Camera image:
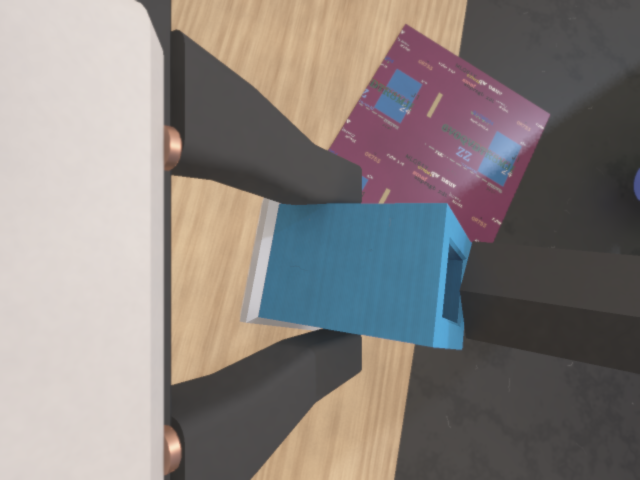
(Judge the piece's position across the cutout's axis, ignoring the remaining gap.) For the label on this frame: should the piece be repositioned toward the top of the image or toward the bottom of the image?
Top

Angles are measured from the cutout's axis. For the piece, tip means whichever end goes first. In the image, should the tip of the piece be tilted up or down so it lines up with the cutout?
down

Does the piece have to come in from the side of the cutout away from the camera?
Yes

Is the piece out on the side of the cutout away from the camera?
Yes
